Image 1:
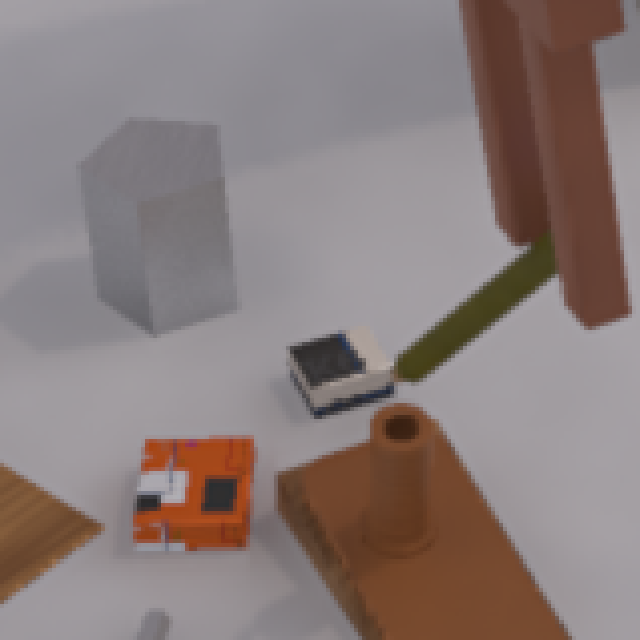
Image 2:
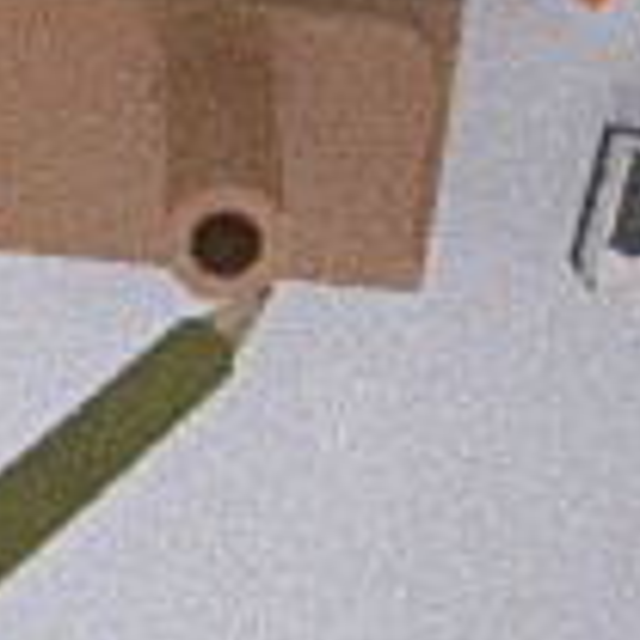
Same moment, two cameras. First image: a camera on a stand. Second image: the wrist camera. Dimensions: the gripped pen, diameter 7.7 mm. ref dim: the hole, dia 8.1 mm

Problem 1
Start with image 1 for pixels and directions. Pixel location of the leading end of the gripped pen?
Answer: (391, 382)

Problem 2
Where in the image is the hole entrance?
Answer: (401, 426)

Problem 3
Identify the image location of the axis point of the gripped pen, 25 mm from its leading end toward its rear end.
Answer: (427, 353)

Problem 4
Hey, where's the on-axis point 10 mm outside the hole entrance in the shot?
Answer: (402, 397)

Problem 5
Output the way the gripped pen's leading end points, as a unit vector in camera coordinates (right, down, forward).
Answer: [-0.39, 0.27, 0.88]

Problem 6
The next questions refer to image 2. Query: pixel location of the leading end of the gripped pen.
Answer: (270, 289)

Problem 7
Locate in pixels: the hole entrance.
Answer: (226, 245)

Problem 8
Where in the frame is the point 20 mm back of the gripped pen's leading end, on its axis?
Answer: (171, 378)

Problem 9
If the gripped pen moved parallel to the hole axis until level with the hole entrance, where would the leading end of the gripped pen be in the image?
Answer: (267, 245)

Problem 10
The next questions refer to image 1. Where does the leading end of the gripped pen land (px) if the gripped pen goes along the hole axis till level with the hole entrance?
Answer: (391, 413)

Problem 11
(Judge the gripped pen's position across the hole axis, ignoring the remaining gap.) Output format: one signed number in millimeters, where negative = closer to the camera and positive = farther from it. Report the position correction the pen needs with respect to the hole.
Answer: -3.8

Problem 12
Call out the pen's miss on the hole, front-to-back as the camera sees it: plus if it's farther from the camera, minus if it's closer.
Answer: +3.8 mm

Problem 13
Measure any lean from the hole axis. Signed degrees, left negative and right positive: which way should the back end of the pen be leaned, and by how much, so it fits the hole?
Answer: -18°

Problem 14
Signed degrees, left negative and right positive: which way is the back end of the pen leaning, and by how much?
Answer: +18°

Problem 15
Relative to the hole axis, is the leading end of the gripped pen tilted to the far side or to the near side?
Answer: far side

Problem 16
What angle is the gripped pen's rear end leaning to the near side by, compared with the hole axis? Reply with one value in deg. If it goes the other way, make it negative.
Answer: +26
